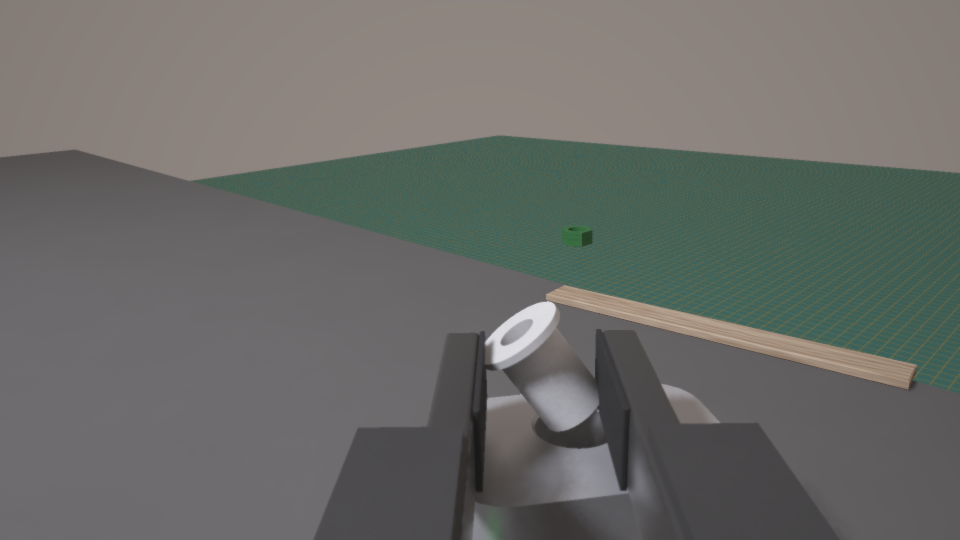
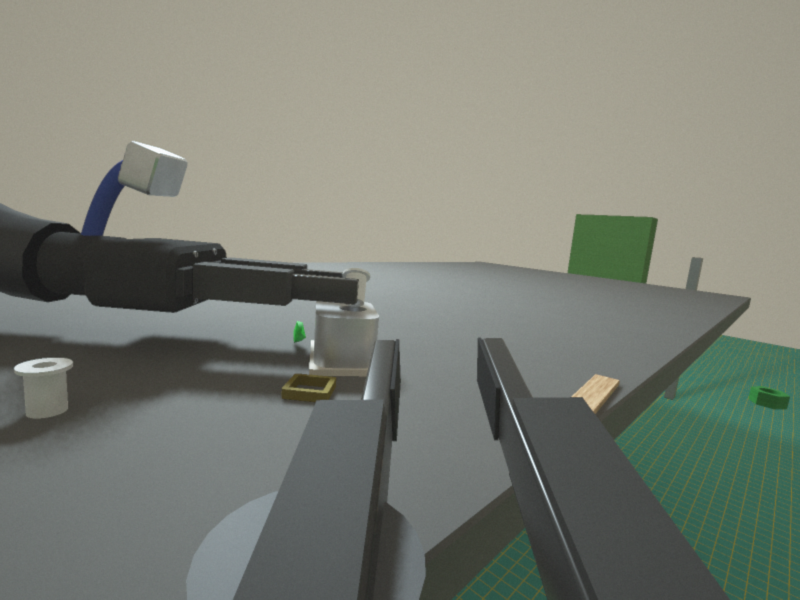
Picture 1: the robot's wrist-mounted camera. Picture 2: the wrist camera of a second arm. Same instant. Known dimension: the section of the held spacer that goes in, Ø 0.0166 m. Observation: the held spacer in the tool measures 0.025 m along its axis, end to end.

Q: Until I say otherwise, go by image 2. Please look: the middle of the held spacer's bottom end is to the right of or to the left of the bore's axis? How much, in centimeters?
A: 0.0 cm
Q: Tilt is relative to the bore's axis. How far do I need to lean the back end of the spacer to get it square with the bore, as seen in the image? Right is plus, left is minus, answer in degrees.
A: -2°
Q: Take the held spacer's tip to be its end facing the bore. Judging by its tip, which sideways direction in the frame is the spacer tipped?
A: Left
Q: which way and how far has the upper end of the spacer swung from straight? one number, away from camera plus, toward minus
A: +34°
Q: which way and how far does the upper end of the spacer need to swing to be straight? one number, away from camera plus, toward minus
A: -34°
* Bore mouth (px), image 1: (574, 424)
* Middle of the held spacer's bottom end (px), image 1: (574, 406)
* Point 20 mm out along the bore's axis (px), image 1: (575, 351)
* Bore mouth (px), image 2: (353, 308)
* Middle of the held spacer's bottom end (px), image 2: (353, 302)
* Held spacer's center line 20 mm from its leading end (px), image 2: (356, 279)
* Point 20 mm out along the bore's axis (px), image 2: (354, 283)
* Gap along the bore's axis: 0.5 cm
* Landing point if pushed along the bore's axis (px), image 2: (353, 308)
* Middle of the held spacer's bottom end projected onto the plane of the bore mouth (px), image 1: (574, 423)
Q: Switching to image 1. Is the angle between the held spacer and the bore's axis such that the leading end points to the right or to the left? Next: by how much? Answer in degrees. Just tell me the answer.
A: Right, 34 degrees
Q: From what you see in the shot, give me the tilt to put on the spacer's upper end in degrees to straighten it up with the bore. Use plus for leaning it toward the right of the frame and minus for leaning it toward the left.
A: 34°
